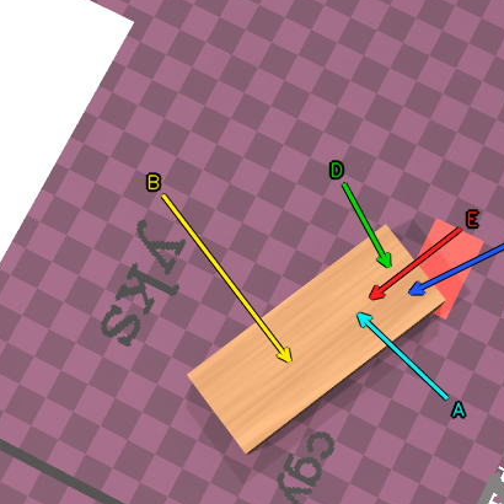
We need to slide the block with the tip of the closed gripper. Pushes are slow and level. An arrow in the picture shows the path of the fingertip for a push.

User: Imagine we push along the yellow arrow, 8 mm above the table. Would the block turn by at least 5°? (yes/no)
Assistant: yes
